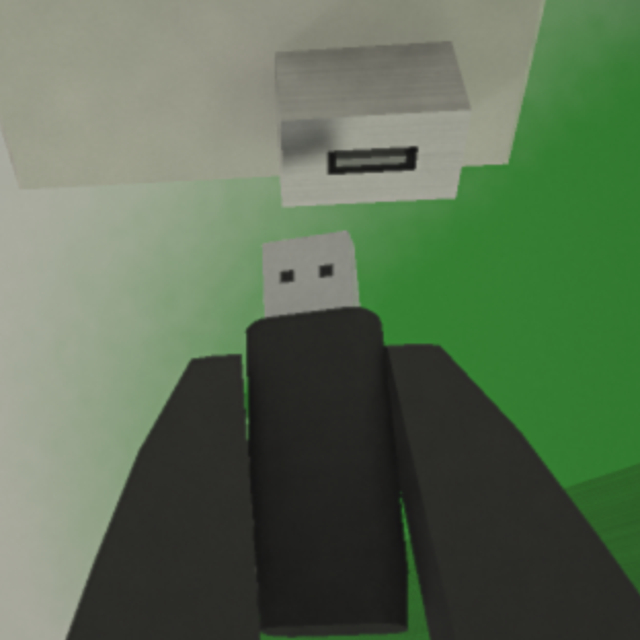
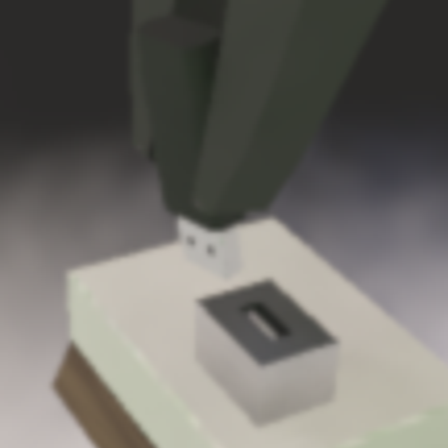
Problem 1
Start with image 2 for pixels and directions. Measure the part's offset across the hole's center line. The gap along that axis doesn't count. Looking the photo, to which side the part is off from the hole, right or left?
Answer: Left
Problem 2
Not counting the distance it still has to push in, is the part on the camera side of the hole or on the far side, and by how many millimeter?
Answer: On the far side, 5 mm.
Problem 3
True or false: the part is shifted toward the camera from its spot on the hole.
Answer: False
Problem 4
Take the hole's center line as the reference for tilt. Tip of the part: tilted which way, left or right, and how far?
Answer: 9° to the right
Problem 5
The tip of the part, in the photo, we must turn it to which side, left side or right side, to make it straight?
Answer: left
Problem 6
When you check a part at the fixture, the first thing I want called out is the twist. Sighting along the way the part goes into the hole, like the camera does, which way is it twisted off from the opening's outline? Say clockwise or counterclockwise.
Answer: counterclockwise
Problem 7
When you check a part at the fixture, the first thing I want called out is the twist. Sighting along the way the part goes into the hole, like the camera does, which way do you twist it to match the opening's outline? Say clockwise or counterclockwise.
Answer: clockwise
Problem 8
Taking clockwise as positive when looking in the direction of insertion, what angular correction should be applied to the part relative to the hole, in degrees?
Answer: 14°
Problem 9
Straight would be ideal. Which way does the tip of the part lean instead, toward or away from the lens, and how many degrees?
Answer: Away from the lens, 4°
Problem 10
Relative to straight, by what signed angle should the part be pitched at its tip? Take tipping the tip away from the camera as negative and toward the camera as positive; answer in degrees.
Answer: +4°
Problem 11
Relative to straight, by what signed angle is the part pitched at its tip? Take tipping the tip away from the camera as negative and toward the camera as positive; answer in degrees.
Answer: -4°
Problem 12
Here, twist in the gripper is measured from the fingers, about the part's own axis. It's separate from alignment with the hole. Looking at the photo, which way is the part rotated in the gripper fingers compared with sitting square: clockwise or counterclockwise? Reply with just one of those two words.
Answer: counterclockwise
